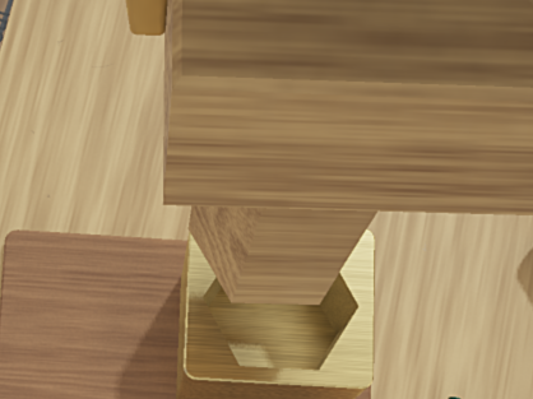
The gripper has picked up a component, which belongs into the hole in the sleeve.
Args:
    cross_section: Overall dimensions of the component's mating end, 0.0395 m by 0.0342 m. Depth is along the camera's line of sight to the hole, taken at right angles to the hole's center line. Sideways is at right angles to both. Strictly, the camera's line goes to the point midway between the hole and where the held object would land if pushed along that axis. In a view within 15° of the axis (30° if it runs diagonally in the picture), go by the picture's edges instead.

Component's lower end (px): (274, 231)
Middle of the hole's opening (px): (281, 301)
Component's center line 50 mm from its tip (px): (325, 101)
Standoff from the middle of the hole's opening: 24.2 mm
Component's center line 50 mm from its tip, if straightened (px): (327, 100)
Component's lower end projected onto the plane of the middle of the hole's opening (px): (258, 273)

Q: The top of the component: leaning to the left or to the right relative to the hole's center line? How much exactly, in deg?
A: Left, 0.3 degrees

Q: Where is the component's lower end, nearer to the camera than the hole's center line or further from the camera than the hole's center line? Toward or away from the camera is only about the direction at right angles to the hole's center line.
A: Further

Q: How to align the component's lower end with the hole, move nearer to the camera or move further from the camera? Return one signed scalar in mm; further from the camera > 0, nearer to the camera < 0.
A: -4.5

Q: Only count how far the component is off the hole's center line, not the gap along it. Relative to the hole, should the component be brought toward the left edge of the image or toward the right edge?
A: It should be brought toward the right edge.

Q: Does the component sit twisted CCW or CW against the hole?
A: It sits twisted 2.0° CCW.

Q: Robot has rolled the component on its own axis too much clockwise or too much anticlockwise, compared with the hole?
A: anticlockwise

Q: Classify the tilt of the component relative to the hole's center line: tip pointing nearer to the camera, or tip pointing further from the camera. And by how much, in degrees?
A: Further, 0.3 degrees
